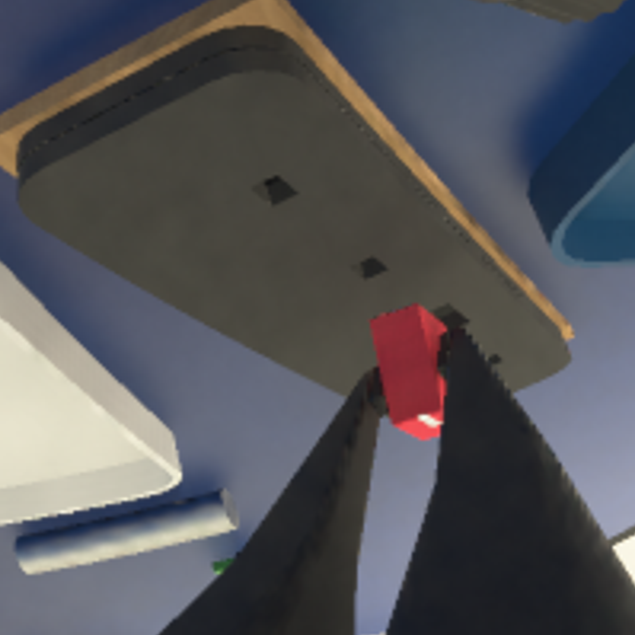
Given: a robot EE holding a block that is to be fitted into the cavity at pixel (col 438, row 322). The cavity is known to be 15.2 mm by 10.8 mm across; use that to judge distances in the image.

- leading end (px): [407, 321]
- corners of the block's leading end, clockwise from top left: [368, 318], [417, 301], [444, 324], [398, 339]
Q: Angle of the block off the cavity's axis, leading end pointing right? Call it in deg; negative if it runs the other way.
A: 5.1
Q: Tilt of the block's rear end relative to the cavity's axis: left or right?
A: left
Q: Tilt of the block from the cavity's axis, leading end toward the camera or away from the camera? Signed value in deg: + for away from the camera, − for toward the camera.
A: -0.6
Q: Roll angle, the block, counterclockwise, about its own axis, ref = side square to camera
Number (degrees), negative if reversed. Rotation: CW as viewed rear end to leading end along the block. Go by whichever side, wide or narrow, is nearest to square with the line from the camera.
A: 18.2
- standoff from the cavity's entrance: 10.9 mm
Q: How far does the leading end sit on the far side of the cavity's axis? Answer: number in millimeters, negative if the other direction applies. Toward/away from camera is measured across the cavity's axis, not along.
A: -31.0
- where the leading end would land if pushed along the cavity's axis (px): [391, 274]
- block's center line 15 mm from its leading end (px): [424, 391]
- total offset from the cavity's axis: 31.6 mm
